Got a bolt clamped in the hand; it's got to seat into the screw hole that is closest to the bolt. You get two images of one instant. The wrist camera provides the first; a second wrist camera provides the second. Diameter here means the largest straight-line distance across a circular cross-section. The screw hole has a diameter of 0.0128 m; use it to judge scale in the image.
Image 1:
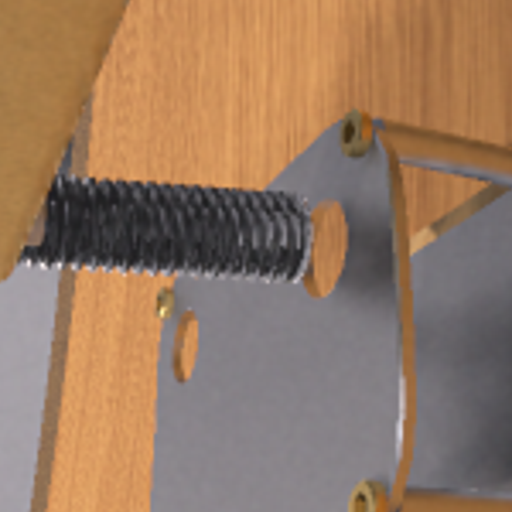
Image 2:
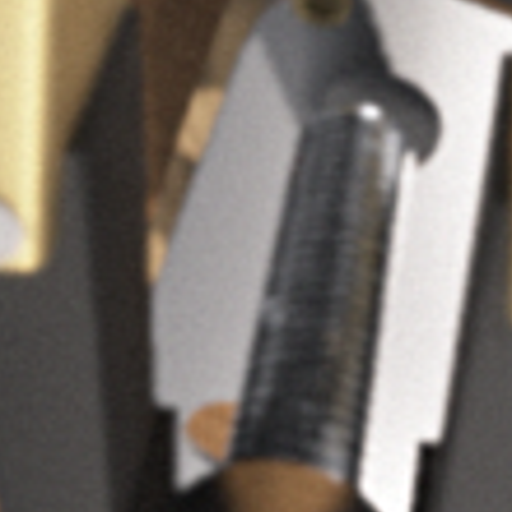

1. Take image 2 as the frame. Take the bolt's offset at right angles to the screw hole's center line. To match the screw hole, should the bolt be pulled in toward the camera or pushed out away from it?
Pulled in
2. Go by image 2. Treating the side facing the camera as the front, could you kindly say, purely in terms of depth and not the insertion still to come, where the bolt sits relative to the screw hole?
Behind it
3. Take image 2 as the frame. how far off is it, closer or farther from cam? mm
farther, 2 mm
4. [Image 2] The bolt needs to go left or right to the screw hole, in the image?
Right
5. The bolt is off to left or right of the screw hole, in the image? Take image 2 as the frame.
Left
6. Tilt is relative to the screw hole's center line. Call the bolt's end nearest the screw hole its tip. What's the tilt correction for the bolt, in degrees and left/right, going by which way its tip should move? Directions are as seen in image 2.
3° right
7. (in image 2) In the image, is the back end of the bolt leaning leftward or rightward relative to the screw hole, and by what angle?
Rightward, 3°
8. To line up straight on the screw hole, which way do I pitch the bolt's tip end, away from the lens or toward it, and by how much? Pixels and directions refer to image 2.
Away from the lens, 3°
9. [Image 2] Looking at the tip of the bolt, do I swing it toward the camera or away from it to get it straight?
Away
